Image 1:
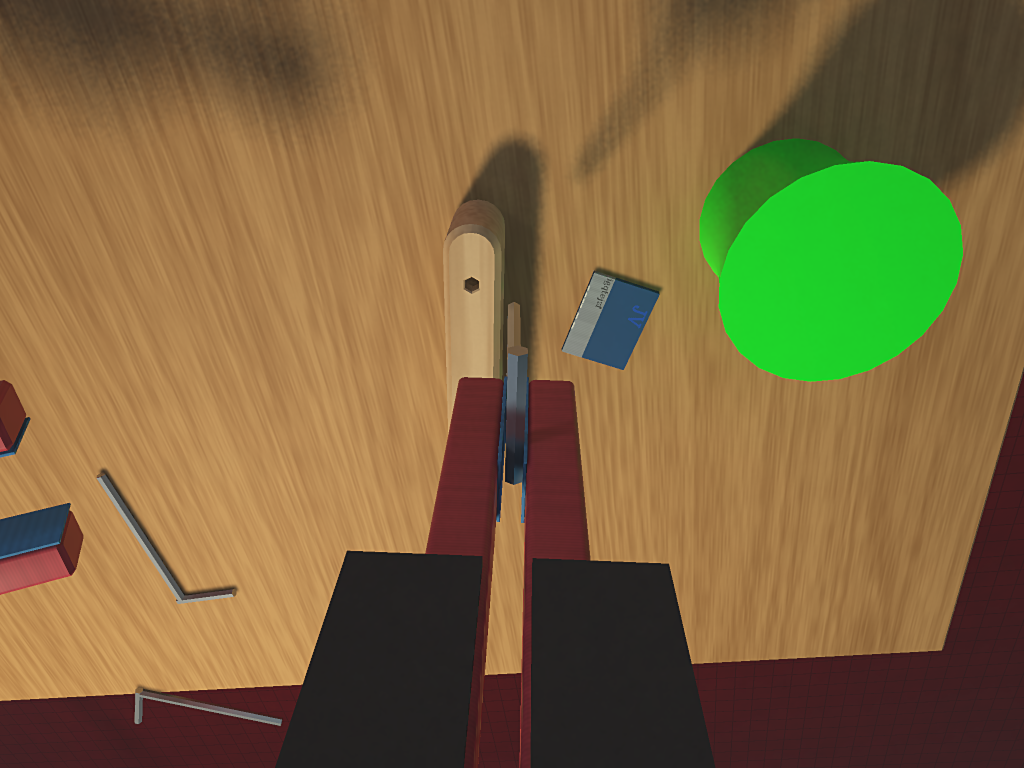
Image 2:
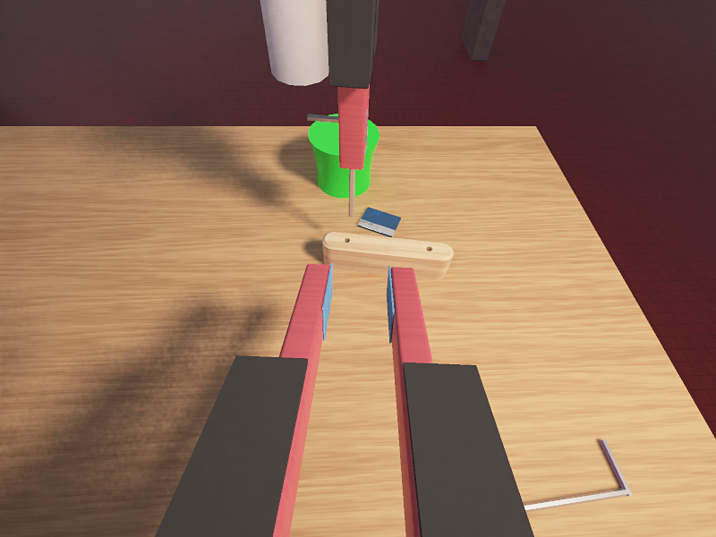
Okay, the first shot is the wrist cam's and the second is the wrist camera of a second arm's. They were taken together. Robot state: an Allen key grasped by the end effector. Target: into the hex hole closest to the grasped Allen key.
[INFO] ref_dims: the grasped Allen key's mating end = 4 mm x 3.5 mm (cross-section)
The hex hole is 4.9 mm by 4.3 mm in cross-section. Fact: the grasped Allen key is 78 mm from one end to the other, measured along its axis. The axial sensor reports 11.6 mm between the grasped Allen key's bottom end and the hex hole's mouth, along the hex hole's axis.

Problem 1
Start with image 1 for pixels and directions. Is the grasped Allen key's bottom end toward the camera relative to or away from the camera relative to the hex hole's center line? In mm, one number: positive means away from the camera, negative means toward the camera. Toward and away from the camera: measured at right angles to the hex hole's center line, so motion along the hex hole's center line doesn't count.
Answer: 0.1

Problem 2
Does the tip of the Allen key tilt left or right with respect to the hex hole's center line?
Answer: Left
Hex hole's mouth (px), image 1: x=471, y=284
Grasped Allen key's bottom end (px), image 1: x=513, y=307
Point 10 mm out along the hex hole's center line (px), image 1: x=468, y=298
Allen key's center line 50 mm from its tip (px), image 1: x=513, y=400
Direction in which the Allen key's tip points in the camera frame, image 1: [0.00, -0.52, 0.86]
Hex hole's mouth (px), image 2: x=346, y=239
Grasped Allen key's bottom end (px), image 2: x=351, y=216
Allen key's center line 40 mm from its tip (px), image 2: x=352, y=172
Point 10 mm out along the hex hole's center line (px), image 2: x=346, y=230
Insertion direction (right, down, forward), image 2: [-0.03, 0.59, 0.81]
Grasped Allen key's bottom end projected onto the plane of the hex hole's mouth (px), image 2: x=351, y=227
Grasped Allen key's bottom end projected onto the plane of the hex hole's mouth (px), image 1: x=515, y=291

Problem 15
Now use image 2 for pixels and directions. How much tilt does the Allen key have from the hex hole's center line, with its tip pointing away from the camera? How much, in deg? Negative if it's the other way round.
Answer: -2

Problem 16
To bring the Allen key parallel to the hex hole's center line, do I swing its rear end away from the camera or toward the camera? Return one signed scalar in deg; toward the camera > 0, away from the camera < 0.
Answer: 2
